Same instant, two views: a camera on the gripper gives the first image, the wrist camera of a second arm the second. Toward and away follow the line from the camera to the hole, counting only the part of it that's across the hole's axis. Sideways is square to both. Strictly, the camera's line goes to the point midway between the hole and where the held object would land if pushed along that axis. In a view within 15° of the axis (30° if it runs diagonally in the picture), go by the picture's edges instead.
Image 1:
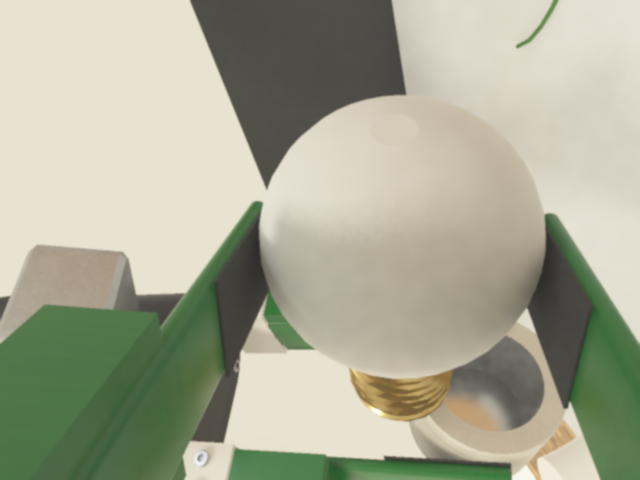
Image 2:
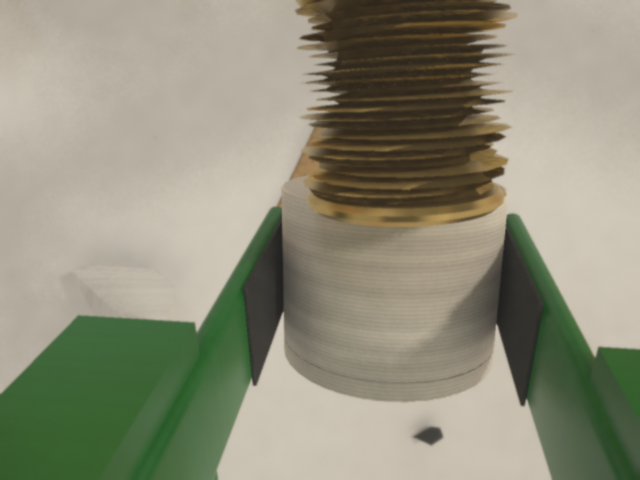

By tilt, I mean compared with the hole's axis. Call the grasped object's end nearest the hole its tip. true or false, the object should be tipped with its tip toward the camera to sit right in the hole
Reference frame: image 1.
false
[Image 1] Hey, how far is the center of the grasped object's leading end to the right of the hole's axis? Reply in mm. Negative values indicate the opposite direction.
-21.3
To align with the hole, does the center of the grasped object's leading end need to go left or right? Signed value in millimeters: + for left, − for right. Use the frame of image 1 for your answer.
-21.3
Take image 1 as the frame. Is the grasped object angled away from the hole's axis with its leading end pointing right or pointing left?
right
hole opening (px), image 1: (488, 378)
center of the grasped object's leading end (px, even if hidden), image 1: (400, 374)
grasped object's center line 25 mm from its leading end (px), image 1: (399, 325)
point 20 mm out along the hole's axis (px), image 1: (504, 343)
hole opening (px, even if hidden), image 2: (392, 184)
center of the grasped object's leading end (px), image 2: (402, 202)
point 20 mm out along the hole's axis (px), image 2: (396, 61)
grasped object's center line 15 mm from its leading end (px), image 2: (402, 82)
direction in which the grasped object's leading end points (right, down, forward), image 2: [0.05, 0.96, 0.29]
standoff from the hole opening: 0.9 mm
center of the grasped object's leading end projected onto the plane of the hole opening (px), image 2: (402, 209)
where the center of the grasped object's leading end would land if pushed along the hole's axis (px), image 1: (400, 375)
